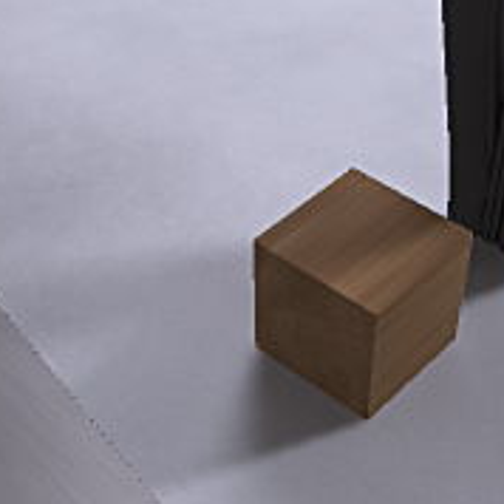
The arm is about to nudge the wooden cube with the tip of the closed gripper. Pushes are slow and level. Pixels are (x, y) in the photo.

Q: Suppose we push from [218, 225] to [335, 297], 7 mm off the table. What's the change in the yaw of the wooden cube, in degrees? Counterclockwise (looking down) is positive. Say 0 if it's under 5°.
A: 0
